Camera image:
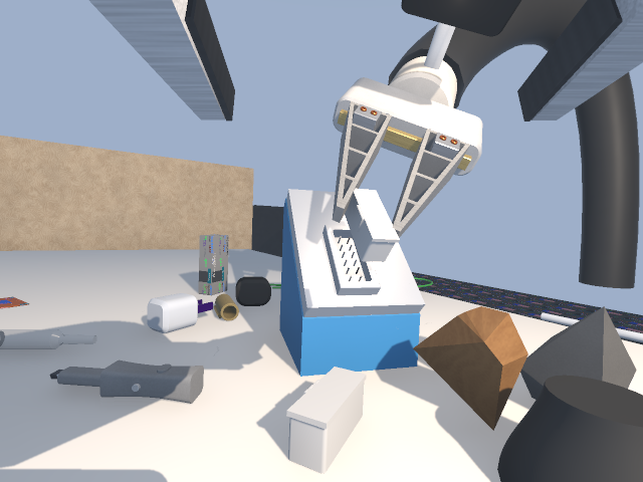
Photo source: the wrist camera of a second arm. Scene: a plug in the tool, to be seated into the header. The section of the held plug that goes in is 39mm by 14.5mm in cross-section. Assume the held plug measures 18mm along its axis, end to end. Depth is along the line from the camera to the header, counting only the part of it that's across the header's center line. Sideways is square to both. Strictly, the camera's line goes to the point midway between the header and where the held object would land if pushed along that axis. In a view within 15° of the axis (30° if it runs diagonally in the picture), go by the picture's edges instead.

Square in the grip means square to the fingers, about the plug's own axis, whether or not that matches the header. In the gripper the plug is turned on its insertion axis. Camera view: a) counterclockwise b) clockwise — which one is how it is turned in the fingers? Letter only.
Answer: a

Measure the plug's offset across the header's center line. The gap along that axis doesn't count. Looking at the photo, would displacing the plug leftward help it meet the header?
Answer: Yes

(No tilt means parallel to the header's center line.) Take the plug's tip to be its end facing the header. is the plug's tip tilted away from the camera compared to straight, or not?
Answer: no

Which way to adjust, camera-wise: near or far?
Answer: Near.
